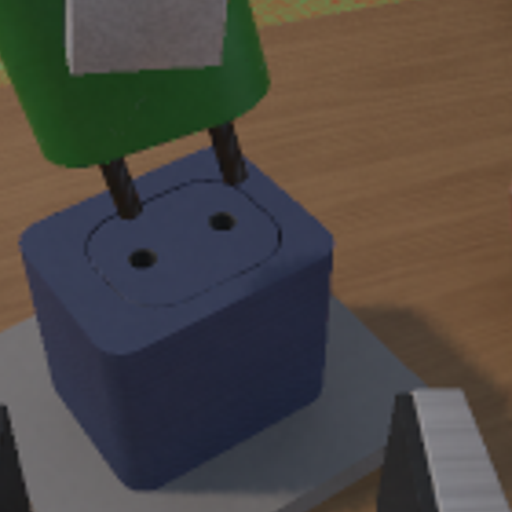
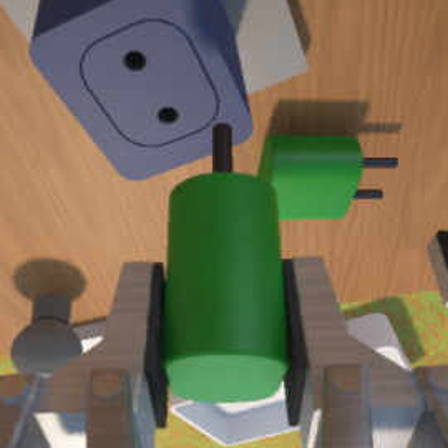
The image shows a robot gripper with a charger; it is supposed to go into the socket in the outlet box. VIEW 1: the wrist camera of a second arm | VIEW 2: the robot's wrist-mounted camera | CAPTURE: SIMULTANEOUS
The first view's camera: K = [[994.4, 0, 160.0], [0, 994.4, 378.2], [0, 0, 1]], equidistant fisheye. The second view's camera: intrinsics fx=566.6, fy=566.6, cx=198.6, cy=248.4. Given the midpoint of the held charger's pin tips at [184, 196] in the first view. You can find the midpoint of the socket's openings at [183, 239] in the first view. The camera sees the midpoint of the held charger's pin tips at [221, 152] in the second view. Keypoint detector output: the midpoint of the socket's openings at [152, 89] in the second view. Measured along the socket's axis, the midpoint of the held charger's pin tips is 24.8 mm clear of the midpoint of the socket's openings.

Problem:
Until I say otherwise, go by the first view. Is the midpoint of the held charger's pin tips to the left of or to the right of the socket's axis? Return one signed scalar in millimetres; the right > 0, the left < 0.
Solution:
+0.7

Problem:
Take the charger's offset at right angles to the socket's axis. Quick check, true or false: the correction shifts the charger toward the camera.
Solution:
False

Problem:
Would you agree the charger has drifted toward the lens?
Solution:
Yes

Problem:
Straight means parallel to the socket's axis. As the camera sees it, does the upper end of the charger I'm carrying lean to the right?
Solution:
No

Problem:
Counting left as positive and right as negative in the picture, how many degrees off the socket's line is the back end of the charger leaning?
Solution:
11.8°

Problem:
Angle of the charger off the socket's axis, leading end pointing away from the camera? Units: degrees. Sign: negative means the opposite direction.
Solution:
-3.3

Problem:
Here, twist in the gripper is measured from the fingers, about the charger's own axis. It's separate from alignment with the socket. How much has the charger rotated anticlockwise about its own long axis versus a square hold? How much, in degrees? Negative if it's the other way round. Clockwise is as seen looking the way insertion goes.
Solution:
-1.2

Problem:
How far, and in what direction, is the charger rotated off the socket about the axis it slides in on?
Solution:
21.4 degrees clockwise

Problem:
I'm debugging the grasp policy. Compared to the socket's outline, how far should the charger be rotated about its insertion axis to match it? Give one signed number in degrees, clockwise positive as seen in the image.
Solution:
-21.4°

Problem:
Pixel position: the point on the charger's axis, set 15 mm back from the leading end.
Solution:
[159, 126]

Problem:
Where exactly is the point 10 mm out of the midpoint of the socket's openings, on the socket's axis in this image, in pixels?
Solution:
[180, 202]

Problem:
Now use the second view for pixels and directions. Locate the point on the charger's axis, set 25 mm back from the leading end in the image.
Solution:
[223, 245]

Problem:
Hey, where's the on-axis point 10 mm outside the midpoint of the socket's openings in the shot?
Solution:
[153, 113]

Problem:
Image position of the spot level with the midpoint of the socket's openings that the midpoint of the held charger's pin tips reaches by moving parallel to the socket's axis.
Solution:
[212, 90]

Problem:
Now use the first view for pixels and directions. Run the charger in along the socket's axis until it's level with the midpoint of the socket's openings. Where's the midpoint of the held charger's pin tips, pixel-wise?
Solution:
[191, 296]
